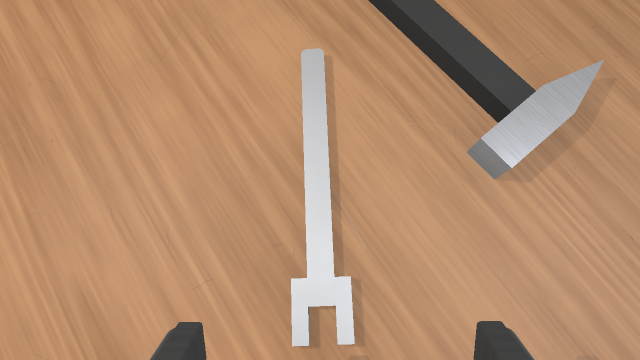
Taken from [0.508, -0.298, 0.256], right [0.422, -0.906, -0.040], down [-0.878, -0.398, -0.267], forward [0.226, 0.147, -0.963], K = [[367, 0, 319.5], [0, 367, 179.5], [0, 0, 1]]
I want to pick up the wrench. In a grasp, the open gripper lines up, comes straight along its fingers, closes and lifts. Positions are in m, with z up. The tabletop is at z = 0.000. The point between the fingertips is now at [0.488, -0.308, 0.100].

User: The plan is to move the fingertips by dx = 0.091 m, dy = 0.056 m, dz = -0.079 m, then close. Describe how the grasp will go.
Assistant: The fingers miss it, and close on air.
